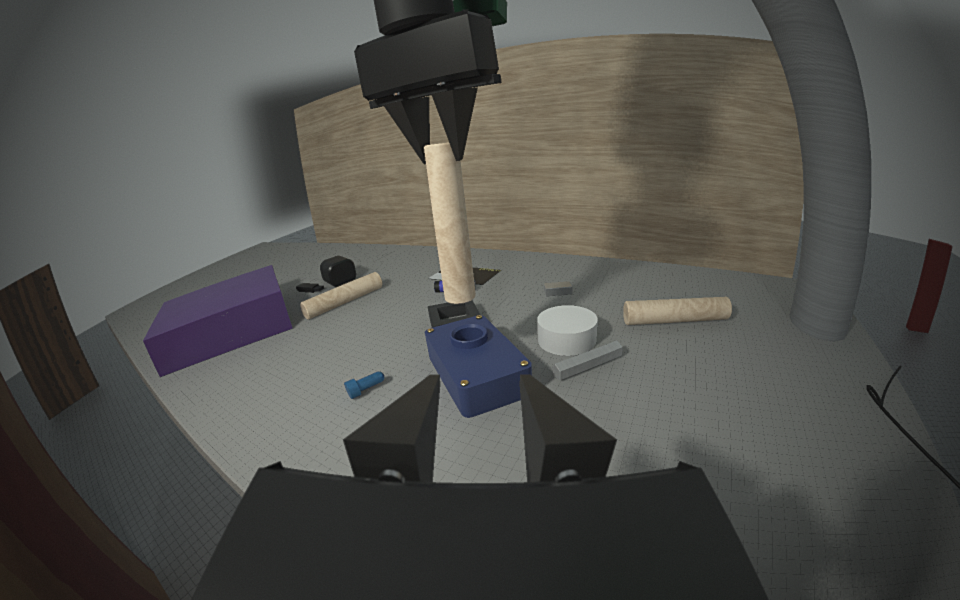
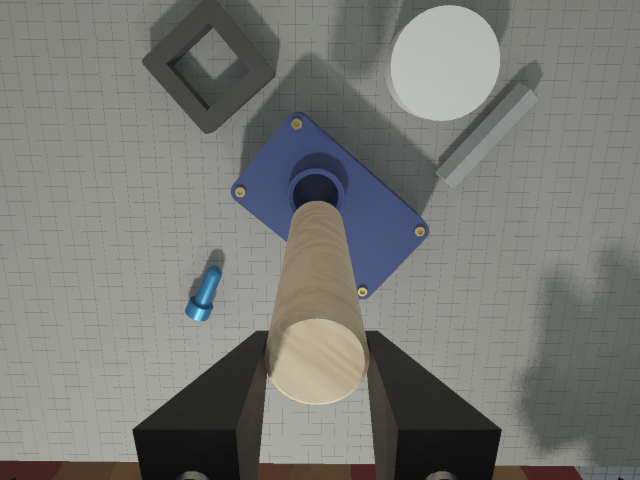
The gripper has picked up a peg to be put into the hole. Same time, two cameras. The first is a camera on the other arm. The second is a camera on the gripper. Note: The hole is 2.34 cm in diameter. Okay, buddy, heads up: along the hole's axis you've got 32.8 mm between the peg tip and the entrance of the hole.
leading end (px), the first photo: (460, 298)
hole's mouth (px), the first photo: (468, 332)
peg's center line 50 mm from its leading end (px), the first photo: (452, 233)
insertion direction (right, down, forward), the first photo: [0.10, 0.91, 0.41]
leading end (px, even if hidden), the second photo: (317, 225)
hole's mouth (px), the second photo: (315, 197)
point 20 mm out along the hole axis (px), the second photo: (315, 206)
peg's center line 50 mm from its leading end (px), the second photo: (317, 264)
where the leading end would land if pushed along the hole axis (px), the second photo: (317, 209)
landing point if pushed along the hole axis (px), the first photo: (465, 336)
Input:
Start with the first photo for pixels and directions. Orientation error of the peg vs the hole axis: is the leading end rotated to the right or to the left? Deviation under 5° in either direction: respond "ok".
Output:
ok
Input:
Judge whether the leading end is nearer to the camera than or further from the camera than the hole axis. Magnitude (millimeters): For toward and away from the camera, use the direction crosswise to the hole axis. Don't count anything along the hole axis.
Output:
nearer, 5 mm
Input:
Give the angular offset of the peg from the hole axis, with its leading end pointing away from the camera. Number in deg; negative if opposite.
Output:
0
